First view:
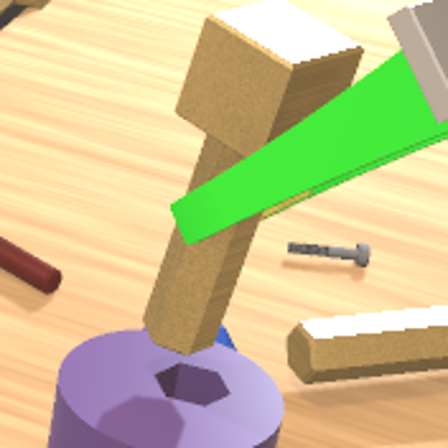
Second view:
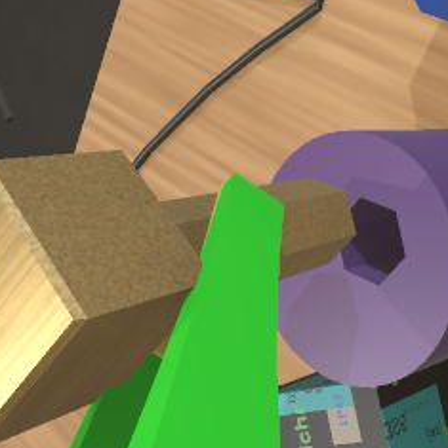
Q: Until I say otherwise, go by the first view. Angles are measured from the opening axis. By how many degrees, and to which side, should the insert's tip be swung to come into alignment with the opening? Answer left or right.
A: 8 degrees, right
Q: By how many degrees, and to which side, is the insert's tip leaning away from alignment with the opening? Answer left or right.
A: 8 degrees, left
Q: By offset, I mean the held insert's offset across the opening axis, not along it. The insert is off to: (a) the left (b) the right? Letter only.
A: a
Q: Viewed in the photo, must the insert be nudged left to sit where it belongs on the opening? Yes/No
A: No
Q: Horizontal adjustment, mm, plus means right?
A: 6.2 mm
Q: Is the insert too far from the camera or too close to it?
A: Too far from the camera, by 4.4 mm.
